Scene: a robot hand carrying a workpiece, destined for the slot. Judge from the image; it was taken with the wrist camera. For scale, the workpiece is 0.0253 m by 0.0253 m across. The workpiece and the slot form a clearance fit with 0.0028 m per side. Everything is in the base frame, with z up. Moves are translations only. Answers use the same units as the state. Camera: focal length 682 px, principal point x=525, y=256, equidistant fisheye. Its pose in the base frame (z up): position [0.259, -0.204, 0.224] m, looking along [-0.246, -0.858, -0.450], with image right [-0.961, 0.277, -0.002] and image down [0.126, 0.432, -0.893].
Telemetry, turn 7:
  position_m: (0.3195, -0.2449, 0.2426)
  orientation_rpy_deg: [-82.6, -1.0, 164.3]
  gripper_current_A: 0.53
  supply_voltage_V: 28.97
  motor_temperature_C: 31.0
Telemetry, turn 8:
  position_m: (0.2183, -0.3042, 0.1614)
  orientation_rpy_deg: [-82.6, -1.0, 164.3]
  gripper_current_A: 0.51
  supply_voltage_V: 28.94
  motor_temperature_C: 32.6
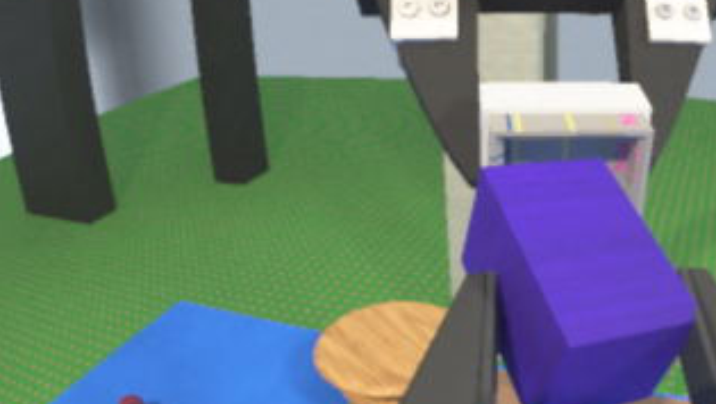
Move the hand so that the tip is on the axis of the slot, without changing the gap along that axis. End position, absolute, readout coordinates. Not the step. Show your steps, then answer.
Now at (0.2183, -0.3042, 0.1614)
Move by (-0.0118, -0.0001, -0.0120)
x: 0.2183 - 0.0118 = 0.2065
y: -0.3042 - 0.0001 = -0.3043
z: 0.1614 - 0.0120 = 0.1494
=> (0.2065, -0.3043, 0.1494)
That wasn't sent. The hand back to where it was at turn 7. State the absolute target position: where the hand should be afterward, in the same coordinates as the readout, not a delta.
(0.3195, -0.2449, 0.2426)
